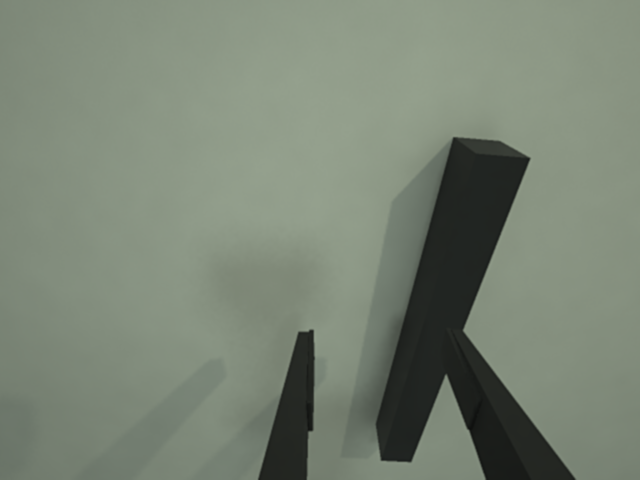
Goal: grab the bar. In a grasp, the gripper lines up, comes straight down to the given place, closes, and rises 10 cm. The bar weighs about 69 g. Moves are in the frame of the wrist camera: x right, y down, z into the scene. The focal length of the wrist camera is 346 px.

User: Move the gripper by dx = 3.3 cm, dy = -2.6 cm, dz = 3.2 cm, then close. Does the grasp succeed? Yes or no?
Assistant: Yes

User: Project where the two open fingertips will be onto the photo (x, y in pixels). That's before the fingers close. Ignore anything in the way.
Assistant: (388, 264) and (490, 263)

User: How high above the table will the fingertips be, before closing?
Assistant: 0.4 cm

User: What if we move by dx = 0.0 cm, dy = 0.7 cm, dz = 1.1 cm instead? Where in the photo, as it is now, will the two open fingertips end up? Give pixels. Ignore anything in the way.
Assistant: (314, 352) and (432, 351)

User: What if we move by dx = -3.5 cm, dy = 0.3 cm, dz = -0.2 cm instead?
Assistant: (215, 353) and (345, 352)
